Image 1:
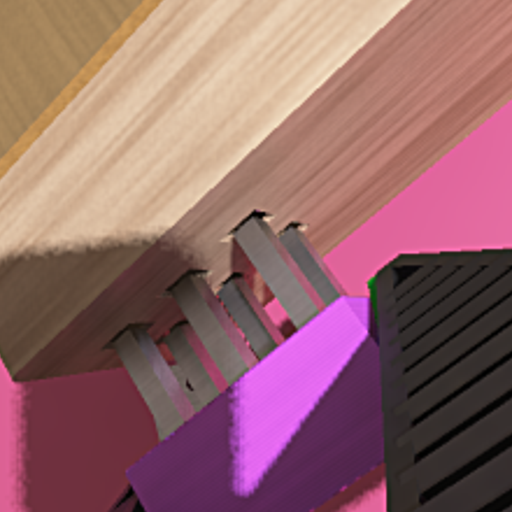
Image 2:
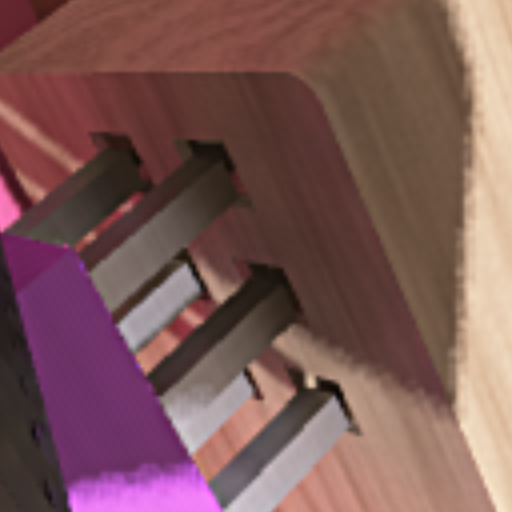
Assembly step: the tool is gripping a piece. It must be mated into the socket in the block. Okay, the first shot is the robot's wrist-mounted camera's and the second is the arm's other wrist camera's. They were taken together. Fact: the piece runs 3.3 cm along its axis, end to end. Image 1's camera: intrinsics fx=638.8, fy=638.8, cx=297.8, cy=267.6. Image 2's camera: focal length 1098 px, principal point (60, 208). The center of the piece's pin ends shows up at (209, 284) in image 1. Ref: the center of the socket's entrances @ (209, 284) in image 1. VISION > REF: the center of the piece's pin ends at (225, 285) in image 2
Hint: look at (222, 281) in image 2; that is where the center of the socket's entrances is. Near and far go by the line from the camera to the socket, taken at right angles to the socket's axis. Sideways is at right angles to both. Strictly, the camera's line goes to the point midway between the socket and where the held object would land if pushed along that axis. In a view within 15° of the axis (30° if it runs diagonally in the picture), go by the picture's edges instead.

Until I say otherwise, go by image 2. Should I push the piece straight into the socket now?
Yes. It's lined up and straight, so guide it straight in.

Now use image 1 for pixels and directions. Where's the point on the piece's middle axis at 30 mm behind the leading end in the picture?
(327, 464)

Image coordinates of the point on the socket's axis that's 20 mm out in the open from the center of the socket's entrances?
(284, 400)

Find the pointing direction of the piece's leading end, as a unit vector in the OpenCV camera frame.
[-0.56, -0.78, 0.28]

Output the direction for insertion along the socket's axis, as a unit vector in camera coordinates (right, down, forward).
[-0.56, -0.78, 0.28]

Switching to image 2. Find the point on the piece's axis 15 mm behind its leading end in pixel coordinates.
(103, 398)

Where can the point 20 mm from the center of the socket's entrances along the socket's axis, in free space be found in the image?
(56, 434)

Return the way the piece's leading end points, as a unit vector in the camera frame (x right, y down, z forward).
[0.72, -0.58, 0.38]

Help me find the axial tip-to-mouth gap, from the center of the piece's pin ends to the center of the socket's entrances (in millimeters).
0.2 mm

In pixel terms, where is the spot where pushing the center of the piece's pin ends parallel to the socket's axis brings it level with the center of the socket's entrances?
(226, 284)

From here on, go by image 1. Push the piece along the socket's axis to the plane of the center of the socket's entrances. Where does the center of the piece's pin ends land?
(209, 283)

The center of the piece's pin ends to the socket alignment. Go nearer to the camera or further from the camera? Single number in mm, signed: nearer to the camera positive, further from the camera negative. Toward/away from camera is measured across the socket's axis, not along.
-0.5
